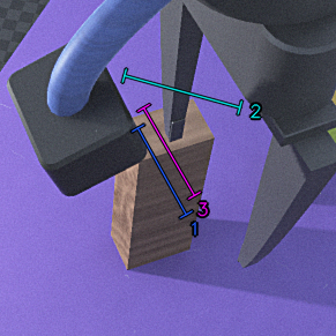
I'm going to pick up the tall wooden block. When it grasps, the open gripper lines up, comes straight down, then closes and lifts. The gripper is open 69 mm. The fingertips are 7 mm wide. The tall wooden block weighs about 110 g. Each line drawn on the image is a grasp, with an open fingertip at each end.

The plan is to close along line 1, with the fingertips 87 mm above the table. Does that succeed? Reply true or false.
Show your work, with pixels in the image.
Open fingertips: (137, 128) and (186, 214)
Way in: clear.
The fingers overlap it by 42 mm from their tips.
Width at the pads: 29 mm
Once gripped, the pads press on it head-on.
Weight: about 110 g
Center of mass: (157, 191), 1 mm horizontally from the middle of where it's gripped
The pads can hold that.
Answer: true
